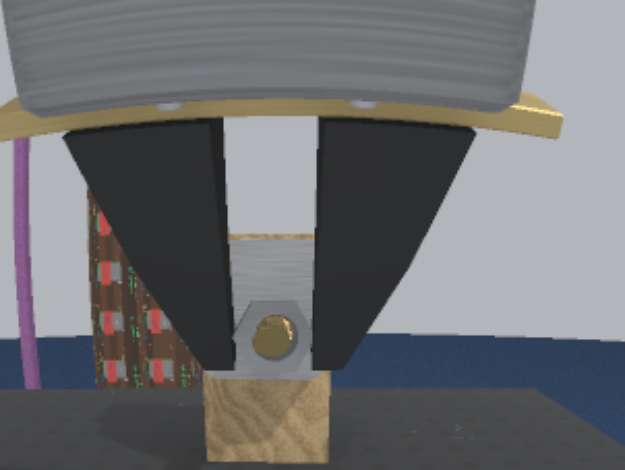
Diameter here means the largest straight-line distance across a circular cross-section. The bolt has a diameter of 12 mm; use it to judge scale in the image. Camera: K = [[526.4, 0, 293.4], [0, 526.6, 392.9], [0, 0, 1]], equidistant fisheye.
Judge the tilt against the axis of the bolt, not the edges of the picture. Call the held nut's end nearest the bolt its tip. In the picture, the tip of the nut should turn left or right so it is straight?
right

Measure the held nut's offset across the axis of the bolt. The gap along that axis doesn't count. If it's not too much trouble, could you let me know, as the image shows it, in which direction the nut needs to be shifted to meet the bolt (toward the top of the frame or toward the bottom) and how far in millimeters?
Toward the bottom of the frame, 3.5 mm

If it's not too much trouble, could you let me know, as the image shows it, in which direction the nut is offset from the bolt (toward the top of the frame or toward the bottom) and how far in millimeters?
Toward the top of the frame, 3.5 mm

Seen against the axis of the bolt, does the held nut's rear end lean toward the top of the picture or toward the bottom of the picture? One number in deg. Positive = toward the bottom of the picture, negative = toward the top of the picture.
-4
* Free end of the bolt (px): (272, 345)
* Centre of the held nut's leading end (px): (271, 334)
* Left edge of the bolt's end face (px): (252, 345)
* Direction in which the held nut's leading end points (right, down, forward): [-0.13, -0.20, 0.97]
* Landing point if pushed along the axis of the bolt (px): (271, 333)
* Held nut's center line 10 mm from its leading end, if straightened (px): (269, 340)
